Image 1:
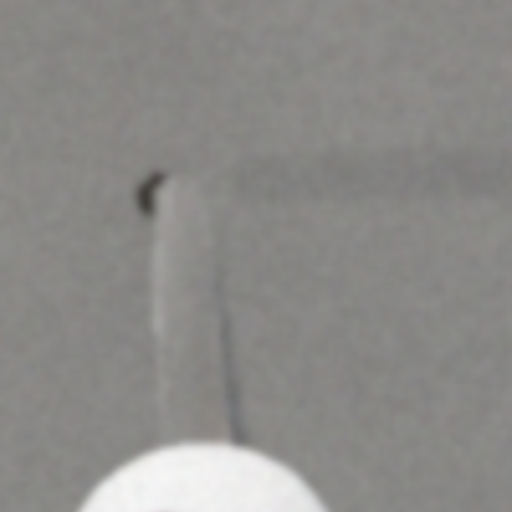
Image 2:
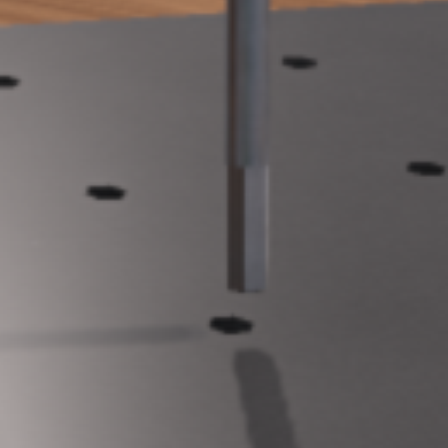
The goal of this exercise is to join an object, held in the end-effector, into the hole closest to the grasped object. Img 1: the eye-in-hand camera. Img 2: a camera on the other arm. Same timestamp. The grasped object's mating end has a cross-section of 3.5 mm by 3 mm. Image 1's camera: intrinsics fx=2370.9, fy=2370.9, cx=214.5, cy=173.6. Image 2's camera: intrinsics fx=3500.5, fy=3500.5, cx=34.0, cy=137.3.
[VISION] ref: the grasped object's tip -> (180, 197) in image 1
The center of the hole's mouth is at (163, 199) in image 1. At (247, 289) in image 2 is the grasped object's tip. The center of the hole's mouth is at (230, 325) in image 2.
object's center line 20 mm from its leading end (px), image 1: (187, 309)
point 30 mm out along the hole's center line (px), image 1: (262, 349)
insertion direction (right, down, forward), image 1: [-0.20, -0.26, 0.95]
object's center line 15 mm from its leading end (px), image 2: (247, 100)
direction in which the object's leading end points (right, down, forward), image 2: [0.01, 0.98, 0.18]
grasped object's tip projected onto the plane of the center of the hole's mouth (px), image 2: (244, 328)
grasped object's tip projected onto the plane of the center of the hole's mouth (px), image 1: (171, 183)
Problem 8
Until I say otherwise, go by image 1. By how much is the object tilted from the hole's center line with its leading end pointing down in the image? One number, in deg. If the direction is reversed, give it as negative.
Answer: -2
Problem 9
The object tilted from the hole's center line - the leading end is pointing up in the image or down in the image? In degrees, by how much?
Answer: 2° up
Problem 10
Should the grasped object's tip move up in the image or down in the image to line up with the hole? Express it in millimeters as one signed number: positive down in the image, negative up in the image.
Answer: 1.0
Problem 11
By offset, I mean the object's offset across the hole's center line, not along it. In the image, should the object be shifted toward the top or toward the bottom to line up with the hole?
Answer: Toward the bottom
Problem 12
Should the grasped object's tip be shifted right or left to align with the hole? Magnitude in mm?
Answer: 0.6 mm left
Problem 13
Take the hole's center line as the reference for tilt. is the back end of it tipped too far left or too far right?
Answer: left
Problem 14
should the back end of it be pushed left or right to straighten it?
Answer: right
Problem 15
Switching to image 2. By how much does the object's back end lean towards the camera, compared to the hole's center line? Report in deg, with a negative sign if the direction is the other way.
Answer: -9
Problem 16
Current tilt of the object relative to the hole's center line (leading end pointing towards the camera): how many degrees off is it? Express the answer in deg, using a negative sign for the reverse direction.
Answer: 9
